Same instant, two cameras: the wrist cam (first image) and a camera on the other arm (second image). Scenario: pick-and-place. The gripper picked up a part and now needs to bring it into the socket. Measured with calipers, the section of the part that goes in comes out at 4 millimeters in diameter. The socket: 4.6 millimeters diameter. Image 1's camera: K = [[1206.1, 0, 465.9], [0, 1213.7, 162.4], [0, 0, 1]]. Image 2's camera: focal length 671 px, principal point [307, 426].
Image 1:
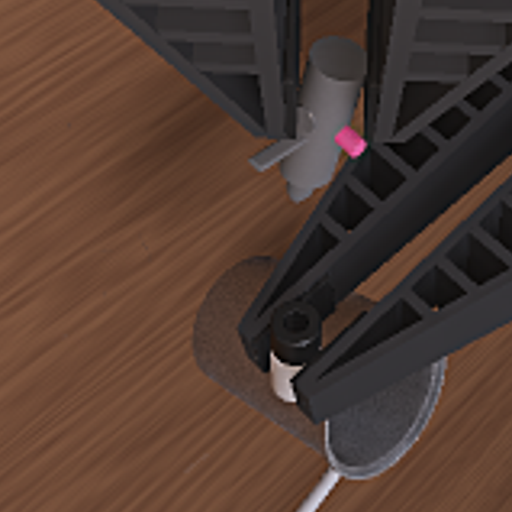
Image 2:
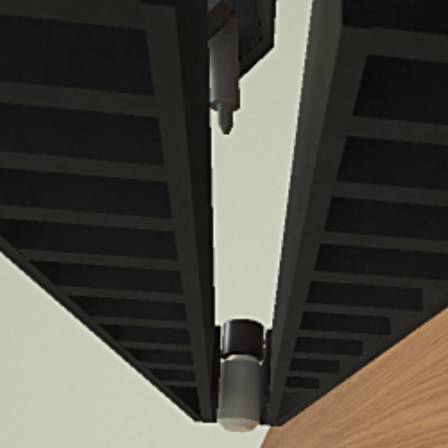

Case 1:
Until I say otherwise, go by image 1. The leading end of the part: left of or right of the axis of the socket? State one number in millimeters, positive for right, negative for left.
0.0

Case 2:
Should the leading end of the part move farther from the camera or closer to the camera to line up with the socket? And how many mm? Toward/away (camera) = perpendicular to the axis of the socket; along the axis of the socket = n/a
farther, 10.2 mm

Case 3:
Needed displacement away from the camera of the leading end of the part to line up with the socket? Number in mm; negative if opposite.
10.2

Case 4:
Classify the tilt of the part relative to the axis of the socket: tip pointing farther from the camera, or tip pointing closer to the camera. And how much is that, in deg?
closer, 3°

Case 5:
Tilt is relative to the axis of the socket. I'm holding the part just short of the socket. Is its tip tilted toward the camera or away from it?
Toward the camera.

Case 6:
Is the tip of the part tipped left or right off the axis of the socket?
left

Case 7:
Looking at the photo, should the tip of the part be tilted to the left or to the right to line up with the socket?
To the right.

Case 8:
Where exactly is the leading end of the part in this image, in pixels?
[296, 197]

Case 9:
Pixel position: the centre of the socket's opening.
[296, 321]

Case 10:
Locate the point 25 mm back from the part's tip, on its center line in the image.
[333, 80]

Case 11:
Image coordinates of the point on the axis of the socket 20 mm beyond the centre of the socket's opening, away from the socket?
[296, 263]

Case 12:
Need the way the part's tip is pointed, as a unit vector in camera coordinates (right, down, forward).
[-0.29, 0.62, 0.72]

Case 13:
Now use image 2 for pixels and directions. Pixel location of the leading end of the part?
[226, 133]

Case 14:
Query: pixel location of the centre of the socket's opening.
[244, 325]

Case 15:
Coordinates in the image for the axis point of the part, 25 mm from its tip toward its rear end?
[222, 37]

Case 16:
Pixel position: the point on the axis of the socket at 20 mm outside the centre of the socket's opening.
[248, 246]

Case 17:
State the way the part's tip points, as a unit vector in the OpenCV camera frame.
[0.03, 1.00, -0.01]

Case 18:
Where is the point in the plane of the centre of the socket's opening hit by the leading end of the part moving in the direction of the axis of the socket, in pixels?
[212, 332]

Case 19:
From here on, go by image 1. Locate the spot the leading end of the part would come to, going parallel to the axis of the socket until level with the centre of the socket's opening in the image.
[296, 371]

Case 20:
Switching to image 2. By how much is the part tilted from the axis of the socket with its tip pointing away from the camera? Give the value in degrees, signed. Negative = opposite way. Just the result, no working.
10
